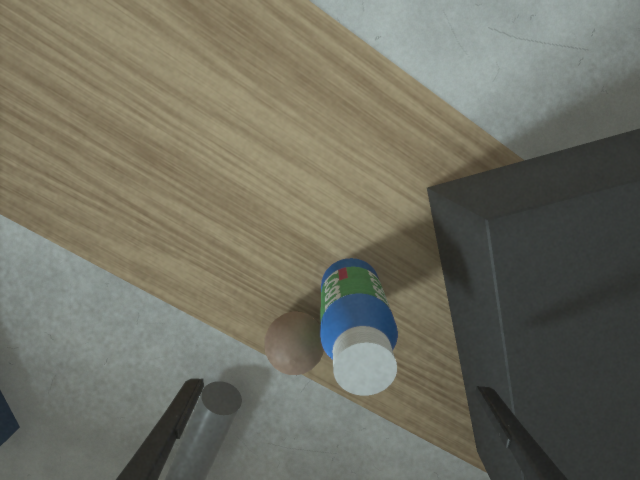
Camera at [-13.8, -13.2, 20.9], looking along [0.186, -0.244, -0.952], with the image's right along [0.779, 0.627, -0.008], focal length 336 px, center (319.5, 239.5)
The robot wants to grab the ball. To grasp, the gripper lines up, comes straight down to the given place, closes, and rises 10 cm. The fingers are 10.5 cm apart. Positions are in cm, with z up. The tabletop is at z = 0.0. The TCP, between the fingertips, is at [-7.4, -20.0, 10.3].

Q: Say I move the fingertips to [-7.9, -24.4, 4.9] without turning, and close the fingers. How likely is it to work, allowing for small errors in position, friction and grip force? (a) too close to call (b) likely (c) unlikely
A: c

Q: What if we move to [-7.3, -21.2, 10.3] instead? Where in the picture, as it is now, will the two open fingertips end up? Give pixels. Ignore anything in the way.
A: [190, 401] and [455, 408]

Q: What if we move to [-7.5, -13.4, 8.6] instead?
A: [309, 240] and [581, 248]

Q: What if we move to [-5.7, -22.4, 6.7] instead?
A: [229, 378] and [433, 384]

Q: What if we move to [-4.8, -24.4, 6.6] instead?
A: [223, 410] and [418, 415]

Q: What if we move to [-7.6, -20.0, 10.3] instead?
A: [199, 379] and [471, 386]

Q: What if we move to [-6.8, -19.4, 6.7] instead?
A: [246, 327] and [461, 333]

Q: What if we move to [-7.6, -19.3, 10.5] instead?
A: [207, 370] and [488, 378]
